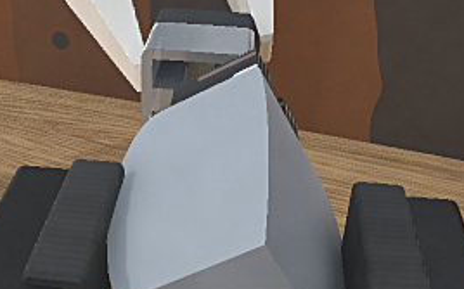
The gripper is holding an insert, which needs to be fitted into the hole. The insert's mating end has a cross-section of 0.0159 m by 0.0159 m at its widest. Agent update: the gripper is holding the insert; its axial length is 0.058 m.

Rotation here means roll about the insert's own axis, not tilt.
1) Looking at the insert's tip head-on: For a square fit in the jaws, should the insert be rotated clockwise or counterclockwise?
counterclockwise

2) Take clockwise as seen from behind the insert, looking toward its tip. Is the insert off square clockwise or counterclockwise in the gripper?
counterclockwise

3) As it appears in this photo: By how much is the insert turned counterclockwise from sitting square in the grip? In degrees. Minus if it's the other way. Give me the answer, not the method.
31

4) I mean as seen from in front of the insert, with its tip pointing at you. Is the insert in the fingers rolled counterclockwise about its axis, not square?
no
